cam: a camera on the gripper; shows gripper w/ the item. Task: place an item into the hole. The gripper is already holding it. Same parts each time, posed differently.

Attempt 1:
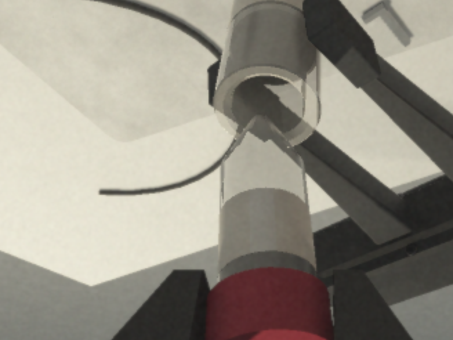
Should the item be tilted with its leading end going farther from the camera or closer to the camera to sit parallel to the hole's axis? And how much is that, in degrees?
1° closer
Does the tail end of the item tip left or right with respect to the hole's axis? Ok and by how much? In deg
6° right
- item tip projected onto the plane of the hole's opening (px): [264, 88]
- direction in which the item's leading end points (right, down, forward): [-0.10, -0.79, 0.61]

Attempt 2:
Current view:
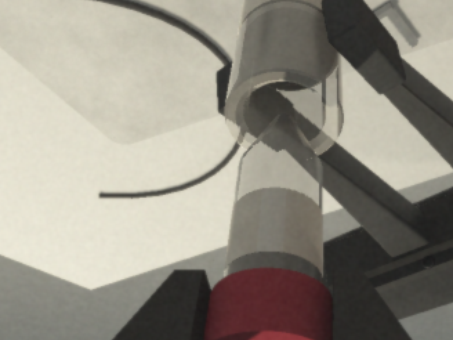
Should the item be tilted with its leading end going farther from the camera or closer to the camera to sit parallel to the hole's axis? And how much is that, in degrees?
0°
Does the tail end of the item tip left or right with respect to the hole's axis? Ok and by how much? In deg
0°
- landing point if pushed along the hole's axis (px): [284, 120]
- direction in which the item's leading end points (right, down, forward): [0.00, -0.79, 0.61]

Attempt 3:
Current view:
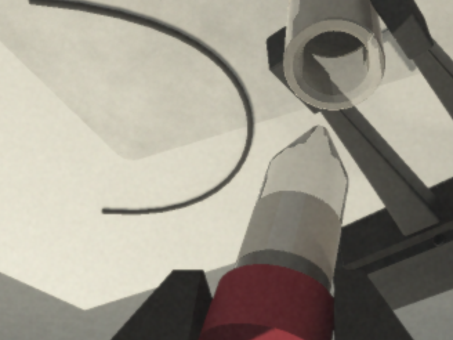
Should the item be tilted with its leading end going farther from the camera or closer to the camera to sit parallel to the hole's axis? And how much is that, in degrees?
0°
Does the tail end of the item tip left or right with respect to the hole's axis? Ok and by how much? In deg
9° left
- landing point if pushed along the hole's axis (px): [319, 68]
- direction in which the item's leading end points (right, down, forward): [0.15, -0.74, 0.65]

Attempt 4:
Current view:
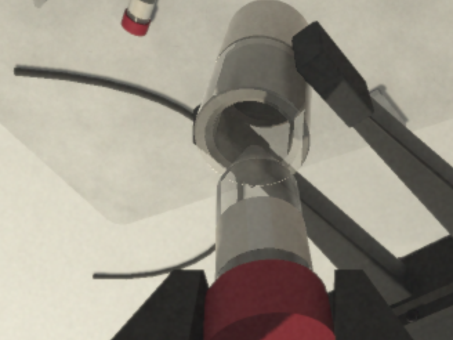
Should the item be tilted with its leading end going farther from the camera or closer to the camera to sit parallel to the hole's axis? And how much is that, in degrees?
2° closer
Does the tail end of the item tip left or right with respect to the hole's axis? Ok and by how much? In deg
8° right
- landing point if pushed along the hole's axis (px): [254, 151]
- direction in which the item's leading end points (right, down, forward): [-0.14, -0.66, 0.74]

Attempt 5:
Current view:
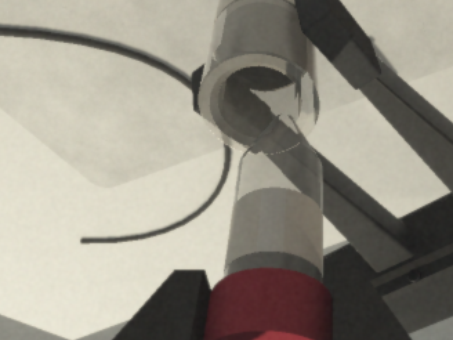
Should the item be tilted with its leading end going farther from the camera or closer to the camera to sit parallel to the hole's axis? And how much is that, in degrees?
5° farther
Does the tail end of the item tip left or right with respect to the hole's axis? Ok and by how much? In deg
2° left
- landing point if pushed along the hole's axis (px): [284, 118]
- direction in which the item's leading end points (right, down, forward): [0.00, -0.79, 0.61]

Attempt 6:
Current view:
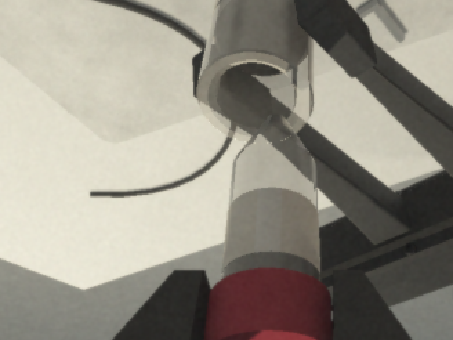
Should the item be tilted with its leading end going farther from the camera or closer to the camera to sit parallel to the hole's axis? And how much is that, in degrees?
0°
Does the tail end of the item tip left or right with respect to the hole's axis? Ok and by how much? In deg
1° right
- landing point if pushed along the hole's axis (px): [277, 104]
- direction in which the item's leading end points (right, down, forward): [-0.03, -0.79, 0.61]

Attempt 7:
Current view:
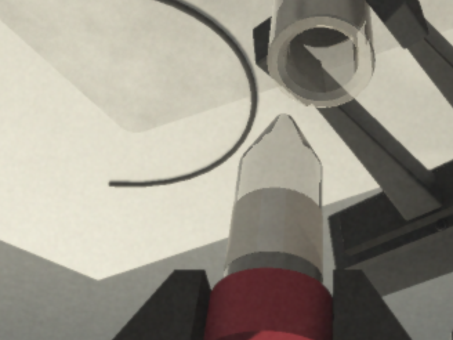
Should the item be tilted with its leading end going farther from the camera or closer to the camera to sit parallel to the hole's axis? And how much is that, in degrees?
0°
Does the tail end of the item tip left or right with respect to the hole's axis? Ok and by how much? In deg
0°
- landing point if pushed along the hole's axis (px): [288, 66]
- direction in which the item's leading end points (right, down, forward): [0.00, -0.79, 0.61]
